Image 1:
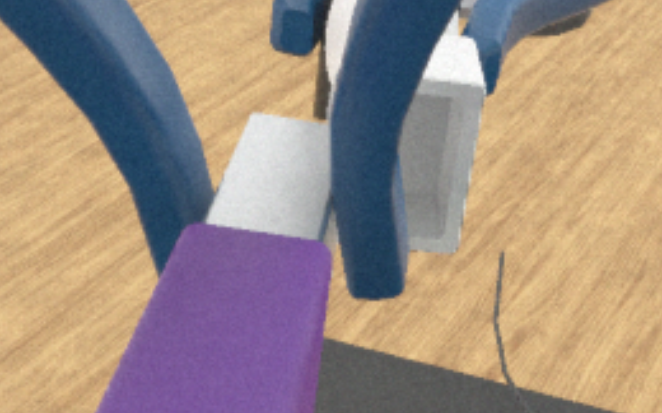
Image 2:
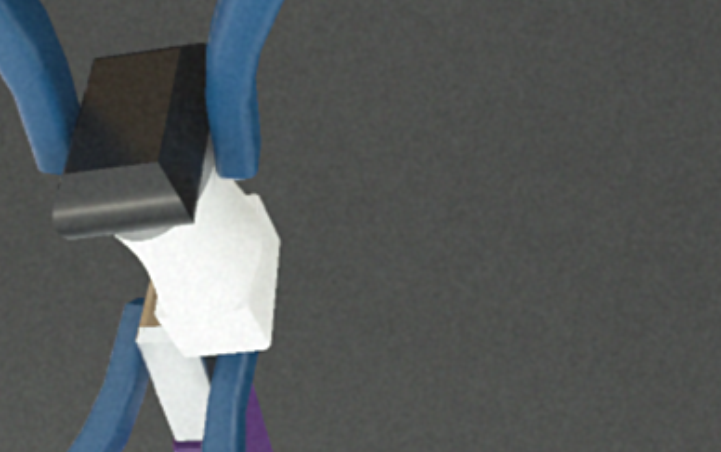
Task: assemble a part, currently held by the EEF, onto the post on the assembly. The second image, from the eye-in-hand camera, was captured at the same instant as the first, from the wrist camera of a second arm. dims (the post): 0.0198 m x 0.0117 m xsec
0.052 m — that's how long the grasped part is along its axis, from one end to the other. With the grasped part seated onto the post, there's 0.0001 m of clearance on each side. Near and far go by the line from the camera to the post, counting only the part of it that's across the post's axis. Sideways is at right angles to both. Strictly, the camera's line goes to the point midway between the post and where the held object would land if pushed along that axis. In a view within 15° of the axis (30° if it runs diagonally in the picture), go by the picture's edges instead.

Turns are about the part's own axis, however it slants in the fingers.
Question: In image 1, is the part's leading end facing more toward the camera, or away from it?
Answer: toward

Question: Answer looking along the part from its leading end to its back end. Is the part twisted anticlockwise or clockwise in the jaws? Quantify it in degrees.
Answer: 0°

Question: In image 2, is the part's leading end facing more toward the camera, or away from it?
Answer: away
